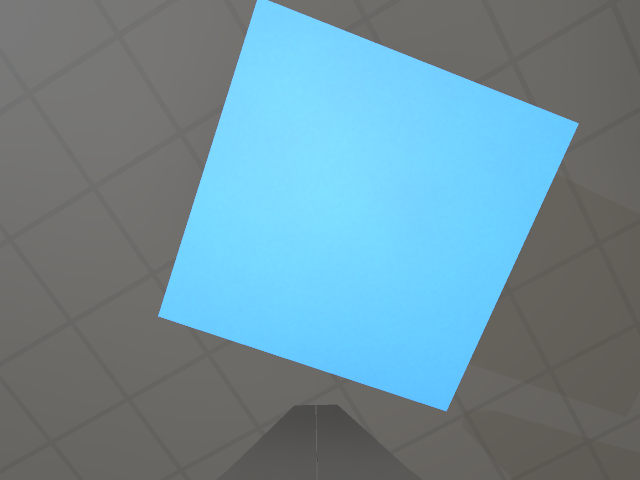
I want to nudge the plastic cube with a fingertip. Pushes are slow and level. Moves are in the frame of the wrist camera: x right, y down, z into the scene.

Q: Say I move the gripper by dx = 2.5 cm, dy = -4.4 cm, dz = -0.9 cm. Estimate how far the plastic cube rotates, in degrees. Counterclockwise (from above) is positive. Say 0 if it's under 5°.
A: 32

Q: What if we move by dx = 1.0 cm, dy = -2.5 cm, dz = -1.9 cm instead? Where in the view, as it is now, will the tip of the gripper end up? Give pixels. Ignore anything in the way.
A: [362, 327]

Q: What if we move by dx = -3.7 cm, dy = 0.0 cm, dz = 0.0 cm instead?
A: [170, 413]

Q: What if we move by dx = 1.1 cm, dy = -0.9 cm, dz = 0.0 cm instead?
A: [361, 379]

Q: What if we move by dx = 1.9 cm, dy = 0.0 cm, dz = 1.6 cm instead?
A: [383, 392]
